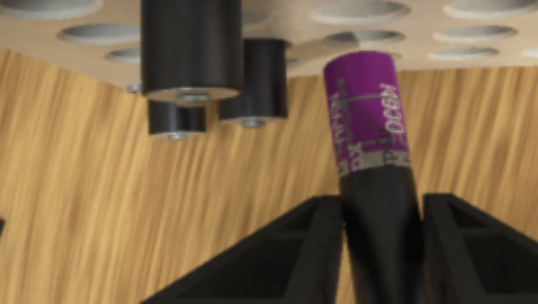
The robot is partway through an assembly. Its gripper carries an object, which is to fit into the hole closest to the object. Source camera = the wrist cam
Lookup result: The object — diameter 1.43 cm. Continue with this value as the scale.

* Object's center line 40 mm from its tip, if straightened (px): x=368, y=268
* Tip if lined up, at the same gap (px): x=364, y=67
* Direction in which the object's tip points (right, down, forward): [-0.15, -0.96, 0.25]
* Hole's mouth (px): x=363, y=39
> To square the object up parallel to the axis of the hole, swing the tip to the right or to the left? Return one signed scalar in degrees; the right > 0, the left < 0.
5
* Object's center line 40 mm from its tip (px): x=389, y=265
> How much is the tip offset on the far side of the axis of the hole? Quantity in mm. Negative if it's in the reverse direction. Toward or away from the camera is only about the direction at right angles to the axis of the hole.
-2.5
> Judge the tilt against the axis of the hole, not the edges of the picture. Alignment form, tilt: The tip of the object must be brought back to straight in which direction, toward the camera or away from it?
The tip must be brought back 15° toward the camera.
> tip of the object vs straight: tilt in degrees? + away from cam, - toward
+15°
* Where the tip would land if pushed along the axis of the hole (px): x=357, y=37
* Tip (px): x=358, y=65
